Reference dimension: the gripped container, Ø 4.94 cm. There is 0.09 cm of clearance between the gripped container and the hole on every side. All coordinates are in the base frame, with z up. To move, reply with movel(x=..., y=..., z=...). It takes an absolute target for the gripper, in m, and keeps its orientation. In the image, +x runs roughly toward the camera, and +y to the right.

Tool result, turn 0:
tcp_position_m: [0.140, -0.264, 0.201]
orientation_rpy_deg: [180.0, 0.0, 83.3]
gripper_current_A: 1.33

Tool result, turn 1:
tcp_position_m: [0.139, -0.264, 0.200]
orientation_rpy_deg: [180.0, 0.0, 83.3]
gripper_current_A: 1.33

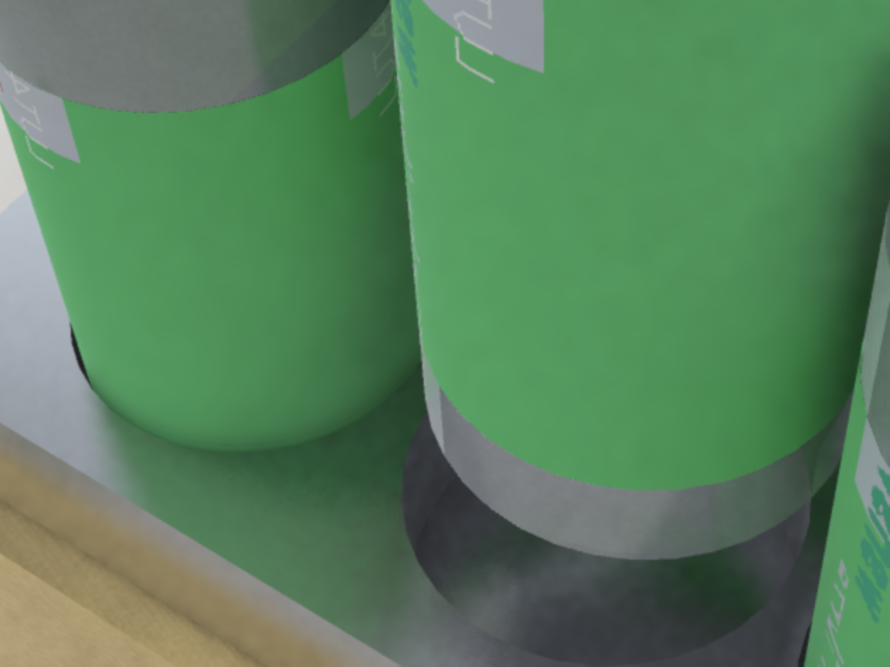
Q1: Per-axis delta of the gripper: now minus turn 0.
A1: [-0.001, 0.000, -0.001]

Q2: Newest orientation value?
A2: [180.0, 0.0, 83.3]

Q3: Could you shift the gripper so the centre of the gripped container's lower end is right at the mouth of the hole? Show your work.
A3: Now at [0.139, -0.264, 0.200]
Move by [-0.002, -0.004, -0.022]
x: 0.139 - 0.002 = 0.137
y: -0.264 - 0.004 = -0.268
z: 0.200 - 0.022 = 0.178
Answer: movel(x=0.137, y=-0.268, z=0.178)
